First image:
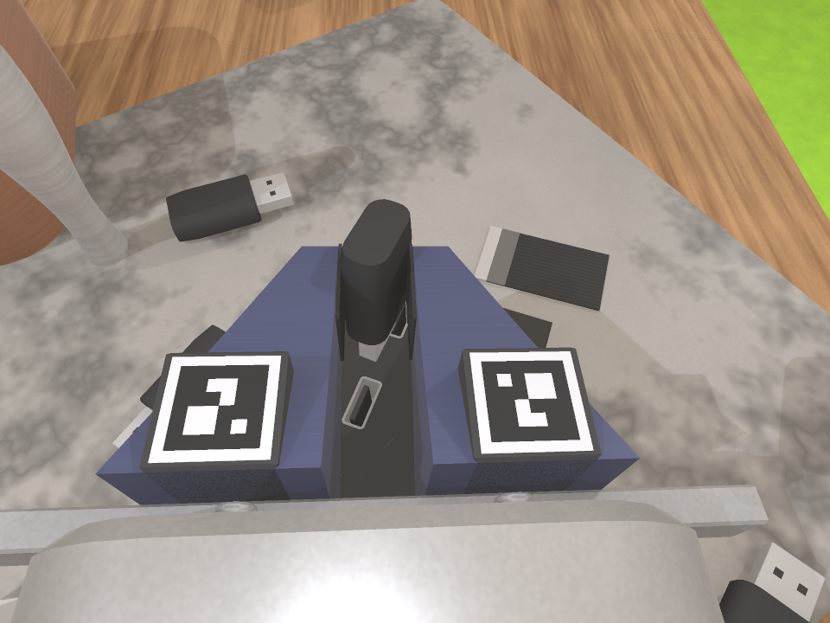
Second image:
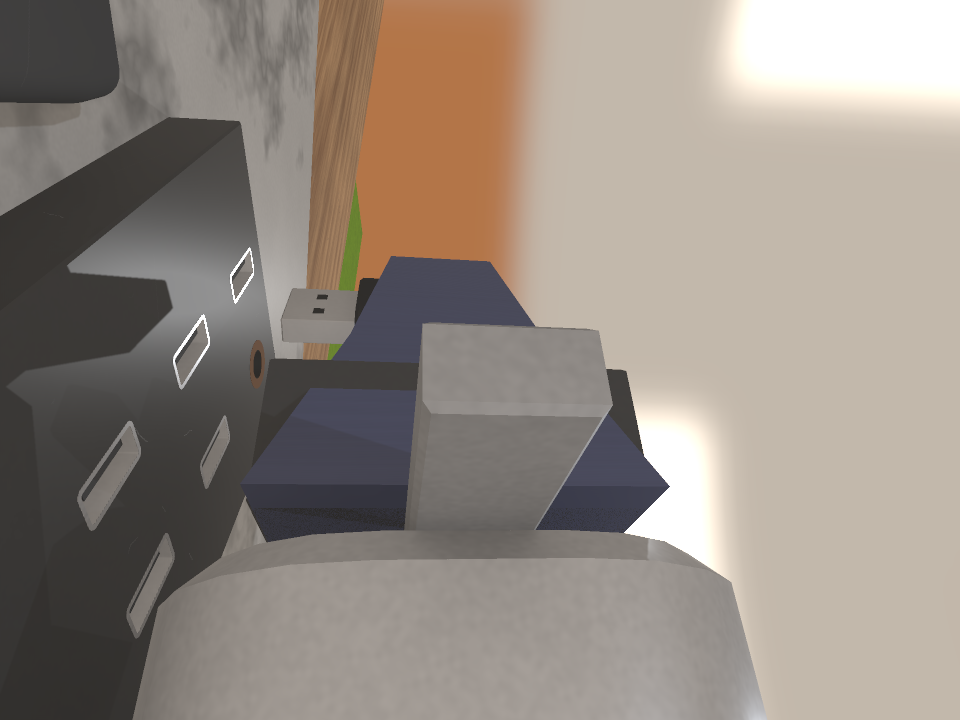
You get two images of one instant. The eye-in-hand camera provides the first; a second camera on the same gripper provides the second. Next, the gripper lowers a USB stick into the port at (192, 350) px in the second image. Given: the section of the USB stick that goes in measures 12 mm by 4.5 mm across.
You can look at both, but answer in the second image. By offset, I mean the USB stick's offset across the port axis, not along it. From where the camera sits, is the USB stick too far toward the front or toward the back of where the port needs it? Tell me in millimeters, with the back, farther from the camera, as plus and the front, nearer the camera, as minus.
+11 mm
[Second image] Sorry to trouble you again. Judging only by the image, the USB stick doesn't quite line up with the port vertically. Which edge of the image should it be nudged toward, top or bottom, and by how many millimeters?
Bottom, 7 mm
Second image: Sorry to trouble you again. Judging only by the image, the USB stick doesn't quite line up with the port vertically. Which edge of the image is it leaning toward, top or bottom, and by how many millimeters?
Top, 7 mm
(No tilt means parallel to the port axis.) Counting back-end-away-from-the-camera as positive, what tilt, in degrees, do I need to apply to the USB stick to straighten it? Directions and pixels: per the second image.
-4 degrees
